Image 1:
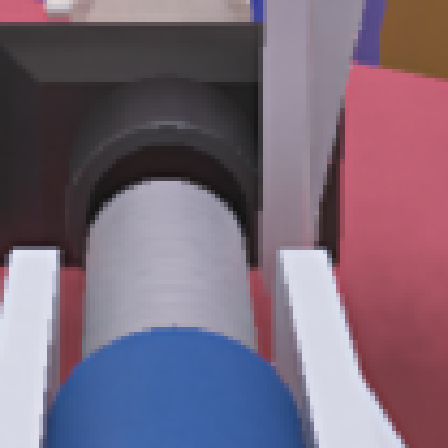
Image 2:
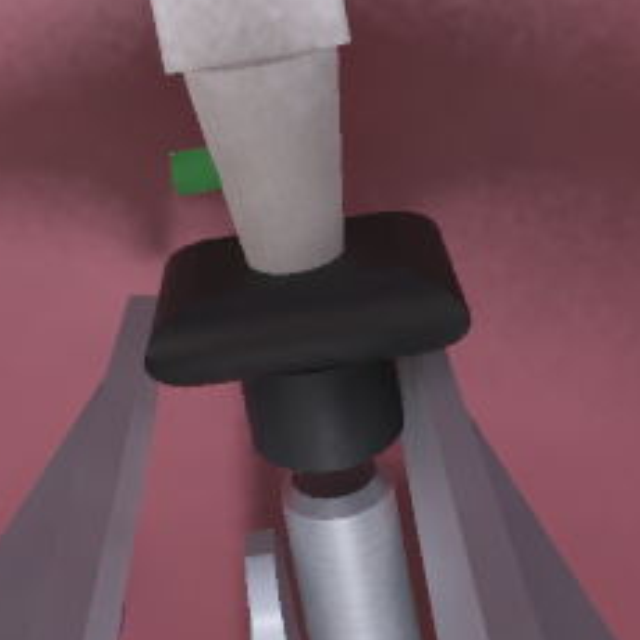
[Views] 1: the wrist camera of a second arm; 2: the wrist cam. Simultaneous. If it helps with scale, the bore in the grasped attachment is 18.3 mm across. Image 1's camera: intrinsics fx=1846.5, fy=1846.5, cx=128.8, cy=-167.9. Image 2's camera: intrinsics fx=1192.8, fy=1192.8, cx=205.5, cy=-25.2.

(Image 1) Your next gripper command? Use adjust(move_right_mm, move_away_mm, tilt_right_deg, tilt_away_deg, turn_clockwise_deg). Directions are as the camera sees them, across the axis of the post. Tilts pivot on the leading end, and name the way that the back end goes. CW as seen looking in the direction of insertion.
adjust(-0.4, -0.2, 0, 0, 0)
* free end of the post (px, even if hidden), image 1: (165, 245)
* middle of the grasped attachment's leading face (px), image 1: (167, 219)
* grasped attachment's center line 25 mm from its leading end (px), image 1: (164, 134)
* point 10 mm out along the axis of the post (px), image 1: (163, 207)
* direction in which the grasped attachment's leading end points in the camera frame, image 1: [0.00, 0.22, -0.97]
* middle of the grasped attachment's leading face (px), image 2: (327, 427)
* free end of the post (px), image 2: (333, 472)
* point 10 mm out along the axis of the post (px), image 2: (322, 411)
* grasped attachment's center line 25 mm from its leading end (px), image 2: (299, 271)
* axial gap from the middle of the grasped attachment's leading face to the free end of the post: 7.2 mm
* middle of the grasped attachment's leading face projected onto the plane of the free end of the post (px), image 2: (336, 471)
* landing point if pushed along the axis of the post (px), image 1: (168, 247)
